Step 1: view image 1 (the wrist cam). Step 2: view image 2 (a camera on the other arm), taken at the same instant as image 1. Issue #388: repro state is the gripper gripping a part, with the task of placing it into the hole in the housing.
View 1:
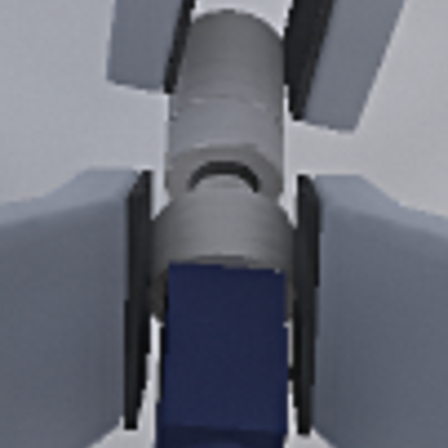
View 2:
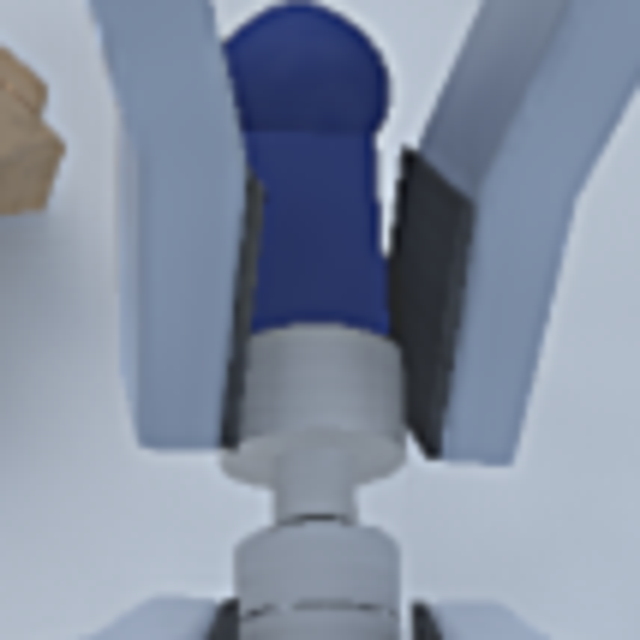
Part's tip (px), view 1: x=223, y=195
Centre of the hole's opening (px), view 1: x=224, y=184
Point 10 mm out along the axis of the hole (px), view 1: x=222, y=249
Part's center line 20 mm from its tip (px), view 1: x=220, y=332
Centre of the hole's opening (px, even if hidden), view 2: x=316, y=545
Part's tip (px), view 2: x=315, y=527
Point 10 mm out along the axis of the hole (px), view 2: x=312, y=439
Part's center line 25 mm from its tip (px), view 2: x=306, y=272
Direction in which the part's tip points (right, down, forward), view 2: [0.03, 0.97, -0.24]
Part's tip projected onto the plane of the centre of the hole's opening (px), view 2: x=316, y=545
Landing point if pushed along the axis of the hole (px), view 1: x=224, y=184
